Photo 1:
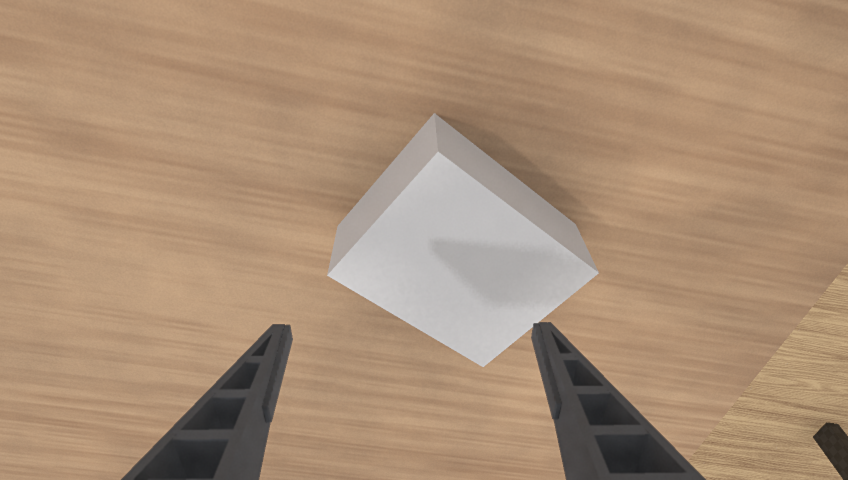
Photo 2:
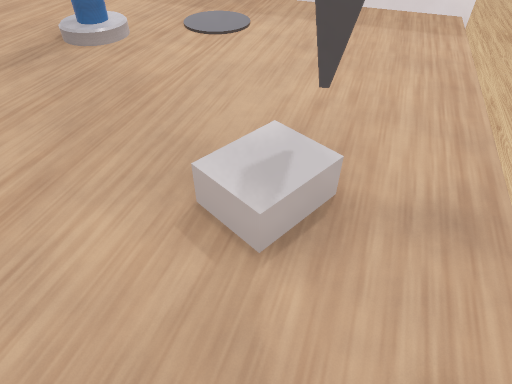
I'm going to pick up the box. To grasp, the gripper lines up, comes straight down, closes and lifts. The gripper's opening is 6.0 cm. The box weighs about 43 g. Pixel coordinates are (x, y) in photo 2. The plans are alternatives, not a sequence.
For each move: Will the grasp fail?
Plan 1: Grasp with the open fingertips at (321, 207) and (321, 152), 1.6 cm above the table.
Yes.
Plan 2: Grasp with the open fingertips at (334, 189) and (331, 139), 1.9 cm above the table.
Yes.
